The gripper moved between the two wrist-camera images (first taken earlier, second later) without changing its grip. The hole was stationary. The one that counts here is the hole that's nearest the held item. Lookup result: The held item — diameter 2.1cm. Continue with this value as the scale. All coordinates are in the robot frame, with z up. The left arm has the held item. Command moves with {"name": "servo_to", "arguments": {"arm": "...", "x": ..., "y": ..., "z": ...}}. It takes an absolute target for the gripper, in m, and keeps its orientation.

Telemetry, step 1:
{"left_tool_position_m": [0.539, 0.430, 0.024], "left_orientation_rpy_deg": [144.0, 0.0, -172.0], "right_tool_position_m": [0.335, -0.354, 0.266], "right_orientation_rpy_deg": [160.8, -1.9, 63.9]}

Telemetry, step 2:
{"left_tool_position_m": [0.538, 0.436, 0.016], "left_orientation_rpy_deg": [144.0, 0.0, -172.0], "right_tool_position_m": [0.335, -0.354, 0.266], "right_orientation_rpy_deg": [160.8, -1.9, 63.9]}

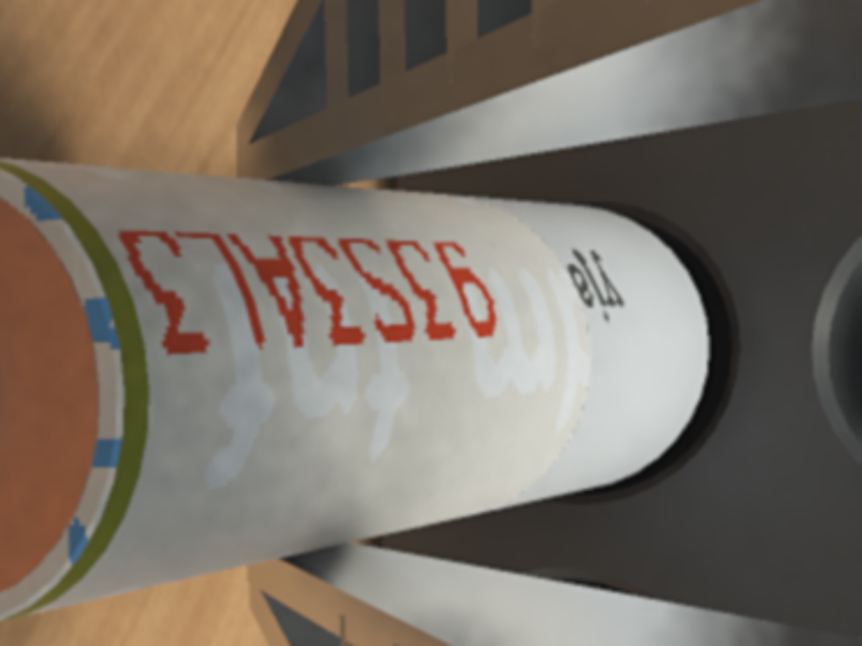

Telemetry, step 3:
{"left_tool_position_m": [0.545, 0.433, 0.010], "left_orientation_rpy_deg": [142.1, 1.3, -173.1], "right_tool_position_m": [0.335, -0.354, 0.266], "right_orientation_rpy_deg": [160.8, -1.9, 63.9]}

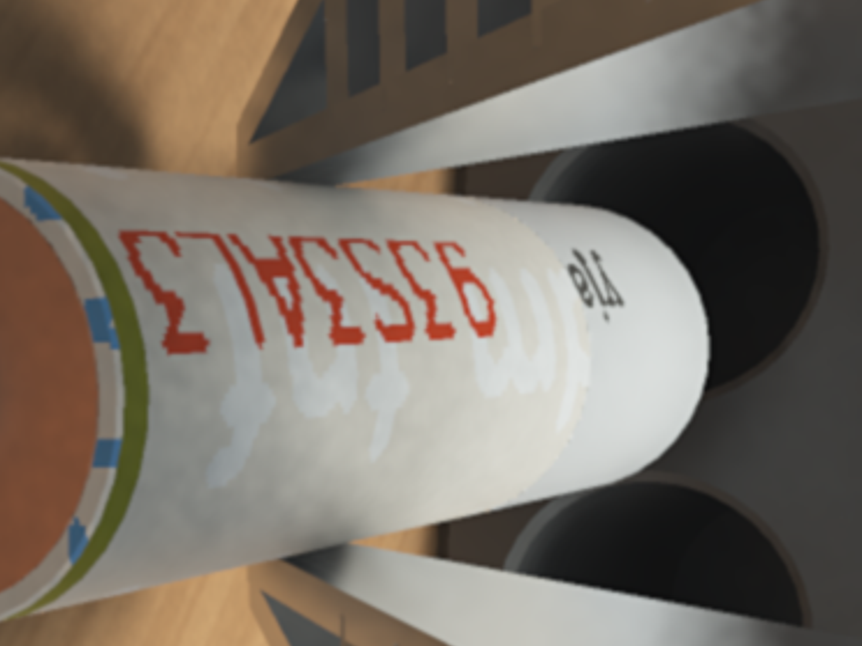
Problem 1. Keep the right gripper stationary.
{"name": "servo_to", "arguments": {"arm": "right", "x": 0.335, "y": -0.354, "z": 0.266}}
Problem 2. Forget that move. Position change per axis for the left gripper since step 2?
[0.007, -0.003, -0.006]
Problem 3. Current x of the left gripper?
0.545
